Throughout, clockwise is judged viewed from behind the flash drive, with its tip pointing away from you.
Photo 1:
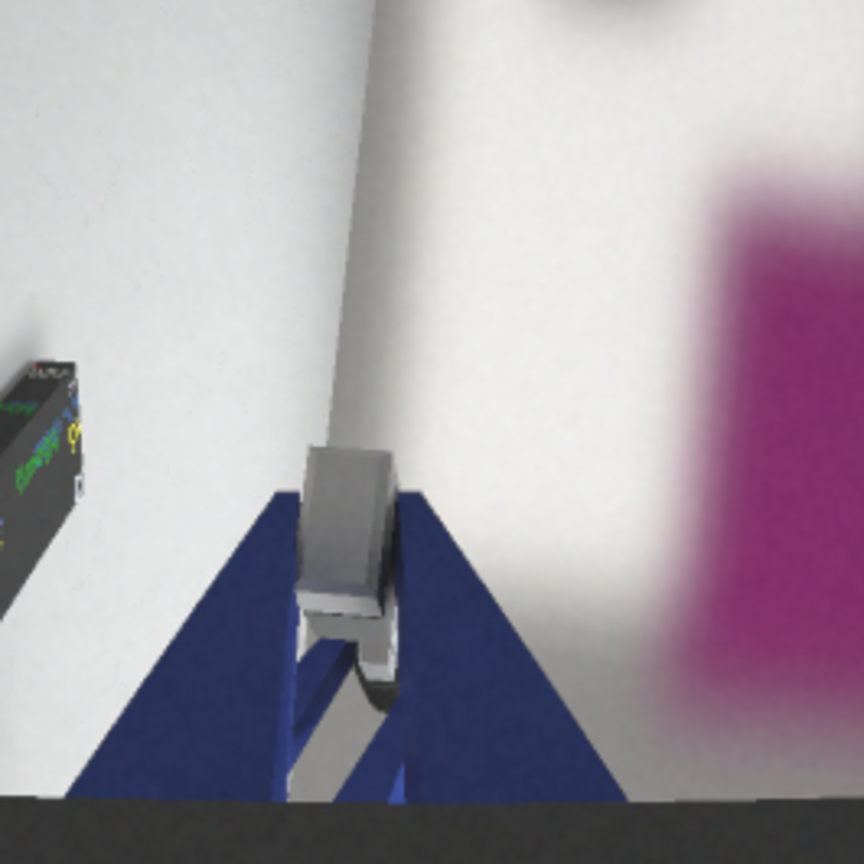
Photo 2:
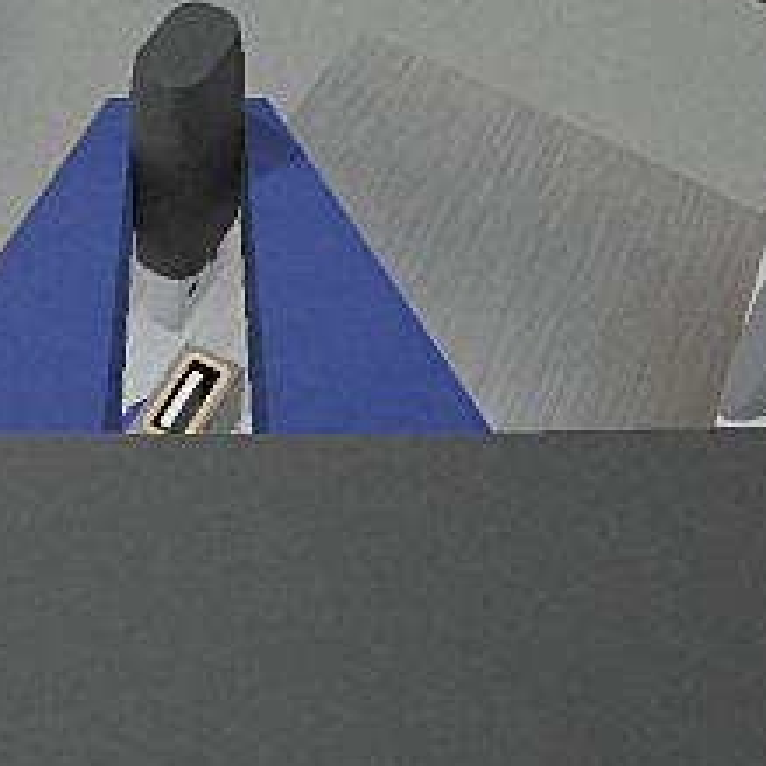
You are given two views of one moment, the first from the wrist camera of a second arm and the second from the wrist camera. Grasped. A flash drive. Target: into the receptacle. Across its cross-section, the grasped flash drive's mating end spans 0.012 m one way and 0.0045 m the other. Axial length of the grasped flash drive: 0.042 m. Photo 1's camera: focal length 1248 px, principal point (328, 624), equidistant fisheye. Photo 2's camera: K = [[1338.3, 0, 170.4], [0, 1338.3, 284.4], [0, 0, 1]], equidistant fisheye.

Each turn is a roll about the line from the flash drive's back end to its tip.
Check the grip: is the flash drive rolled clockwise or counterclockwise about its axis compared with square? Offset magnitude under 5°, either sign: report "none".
Clockwise
